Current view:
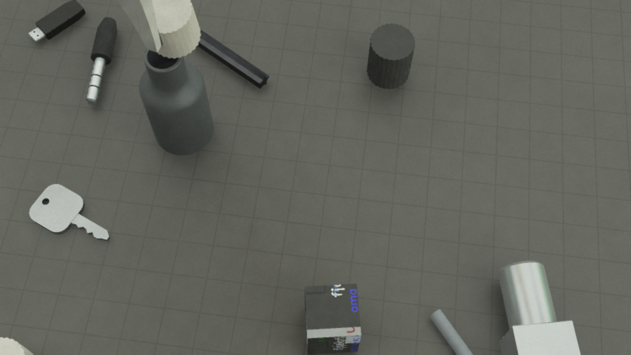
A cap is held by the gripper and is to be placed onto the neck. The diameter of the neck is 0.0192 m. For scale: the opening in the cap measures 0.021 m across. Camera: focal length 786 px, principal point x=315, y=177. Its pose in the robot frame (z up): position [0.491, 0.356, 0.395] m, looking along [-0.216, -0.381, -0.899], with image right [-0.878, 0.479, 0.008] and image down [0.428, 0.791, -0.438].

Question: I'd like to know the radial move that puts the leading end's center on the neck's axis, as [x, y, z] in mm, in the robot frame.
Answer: [9.0, 2.5, 0.0]
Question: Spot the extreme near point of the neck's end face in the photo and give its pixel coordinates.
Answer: x=167, y=71
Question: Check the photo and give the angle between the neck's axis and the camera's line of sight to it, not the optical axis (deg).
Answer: 36
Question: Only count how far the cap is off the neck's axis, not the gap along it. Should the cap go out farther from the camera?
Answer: No
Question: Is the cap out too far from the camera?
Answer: Yes
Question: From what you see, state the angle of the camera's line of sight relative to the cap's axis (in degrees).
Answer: 33
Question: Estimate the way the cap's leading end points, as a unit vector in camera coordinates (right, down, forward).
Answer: [0.04, 0.35, 0.93]
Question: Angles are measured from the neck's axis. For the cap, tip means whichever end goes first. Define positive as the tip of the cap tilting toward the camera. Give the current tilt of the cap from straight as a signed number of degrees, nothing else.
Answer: -4
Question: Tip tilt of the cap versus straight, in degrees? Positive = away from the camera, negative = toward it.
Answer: +4°
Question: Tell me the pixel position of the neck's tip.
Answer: x=163, y=55
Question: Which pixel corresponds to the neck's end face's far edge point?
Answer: x=158, y=40
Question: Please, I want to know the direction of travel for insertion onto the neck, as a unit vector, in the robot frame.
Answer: [0.00, 0.00, -1.00]
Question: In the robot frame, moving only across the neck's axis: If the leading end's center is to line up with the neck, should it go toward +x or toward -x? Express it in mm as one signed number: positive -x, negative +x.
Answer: -9
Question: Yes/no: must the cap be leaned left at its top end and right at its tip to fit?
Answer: no
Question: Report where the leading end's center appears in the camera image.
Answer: x=175, y=35
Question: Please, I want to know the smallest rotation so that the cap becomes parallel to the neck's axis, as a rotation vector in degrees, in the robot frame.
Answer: [3, -5, 0]
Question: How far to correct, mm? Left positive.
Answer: 8 mm
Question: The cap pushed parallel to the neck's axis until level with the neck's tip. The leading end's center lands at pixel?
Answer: x=177, y=44
